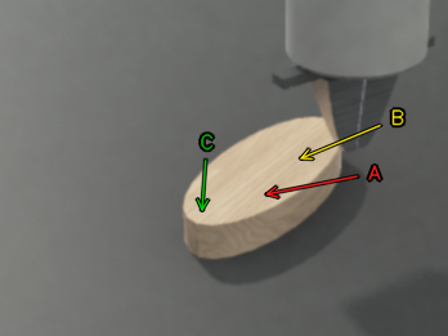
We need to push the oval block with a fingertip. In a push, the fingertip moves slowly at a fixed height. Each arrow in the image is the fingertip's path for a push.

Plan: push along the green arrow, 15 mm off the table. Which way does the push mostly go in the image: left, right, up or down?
down

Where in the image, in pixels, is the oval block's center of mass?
(266, 182)

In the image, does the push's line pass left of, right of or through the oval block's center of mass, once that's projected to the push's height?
Left of it

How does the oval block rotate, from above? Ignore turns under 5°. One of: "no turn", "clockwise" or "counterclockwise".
counterclockwise
